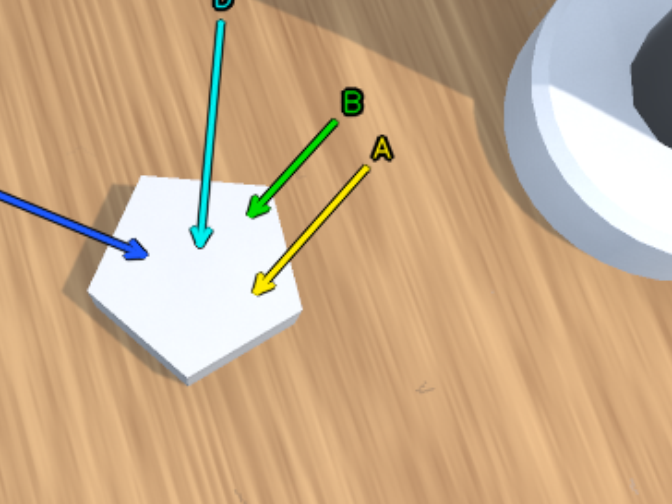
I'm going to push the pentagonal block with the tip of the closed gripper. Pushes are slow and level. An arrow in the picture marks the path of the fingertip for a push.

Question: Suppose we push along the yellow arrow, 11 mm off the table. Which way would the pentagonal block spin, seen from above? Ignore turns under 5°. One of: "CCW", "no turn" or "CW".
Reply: CW
